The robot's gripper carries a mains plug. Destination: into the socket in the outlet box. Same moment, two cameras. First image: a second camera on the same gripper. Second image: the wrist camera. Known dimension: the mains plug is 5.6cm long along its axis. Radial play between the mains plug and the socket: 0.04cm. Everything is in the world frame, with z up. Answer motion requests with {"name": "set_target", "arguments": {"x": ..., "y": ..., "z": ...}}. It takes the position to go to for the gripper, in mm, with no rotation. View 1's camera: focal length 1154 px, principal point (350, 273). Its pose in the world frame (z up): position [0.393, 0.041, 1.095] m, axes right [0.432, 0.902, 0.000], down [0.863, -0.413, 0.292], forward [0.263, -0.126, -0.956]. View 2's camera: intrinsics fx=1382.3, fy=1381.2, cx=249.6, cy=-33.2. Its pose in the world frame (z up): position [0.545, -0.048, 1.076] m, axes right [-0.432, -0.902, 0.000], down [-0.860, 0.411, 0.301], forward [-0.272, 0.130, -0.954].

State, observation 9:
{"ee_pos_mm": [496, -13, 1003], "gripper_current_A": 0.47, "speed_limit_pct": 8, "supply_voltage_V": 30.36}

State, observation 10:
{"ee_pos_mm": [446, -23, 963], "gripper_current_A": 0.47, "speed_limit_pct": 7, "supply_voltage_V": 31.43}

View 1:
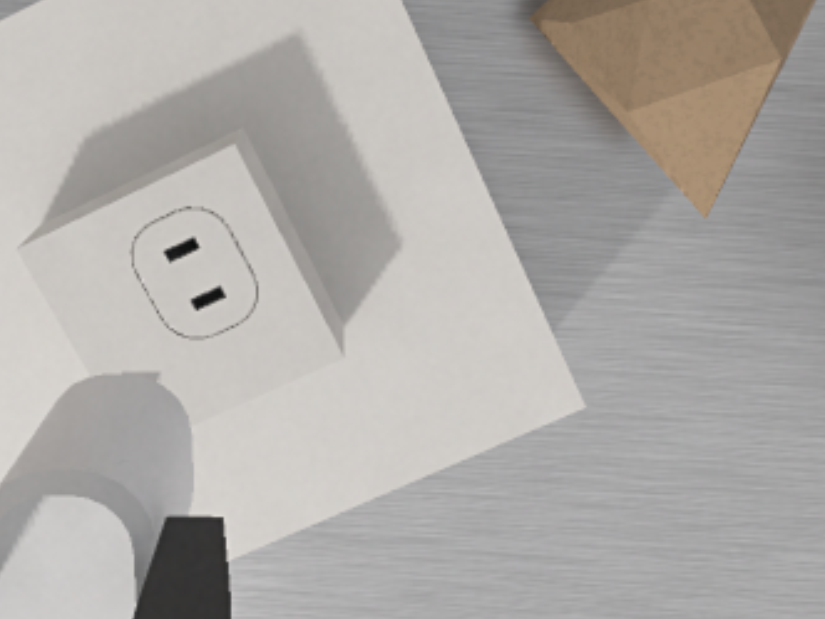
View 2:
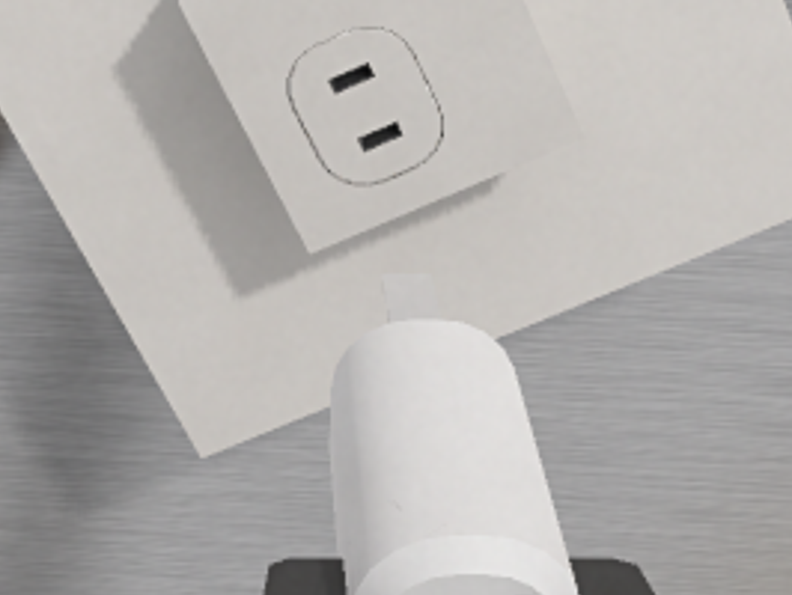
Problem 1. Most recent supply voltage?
31.43 V
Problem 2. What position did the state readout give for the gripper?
[446, -23, 963]
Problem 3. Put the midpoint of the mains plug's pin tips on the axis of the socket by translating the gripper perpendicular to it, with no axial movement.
{"name": "set_target", "arguments": {"x": 444, "y": -23, "z": 963}}
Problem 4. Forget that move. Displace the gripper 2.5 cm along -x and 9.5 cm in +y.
{"name": "set_target", "arguments": {"x": 421, "y": 72, "z": 963}}
